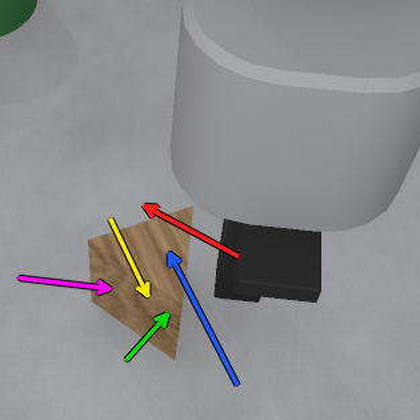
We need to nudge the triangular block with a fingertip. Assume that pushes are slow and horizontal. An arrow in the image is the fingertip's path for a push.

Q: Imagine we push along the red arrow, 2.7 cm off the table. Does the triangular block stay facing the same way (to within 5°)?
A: No.

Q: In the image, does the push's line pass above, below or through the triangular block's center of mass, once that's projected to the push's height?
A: Above it

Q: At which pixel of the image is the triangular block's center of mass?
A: [152, 281]

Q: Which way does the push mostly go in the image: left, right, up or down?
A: left

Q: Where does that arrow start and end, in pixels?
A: From [237, 255] to [145, 206]
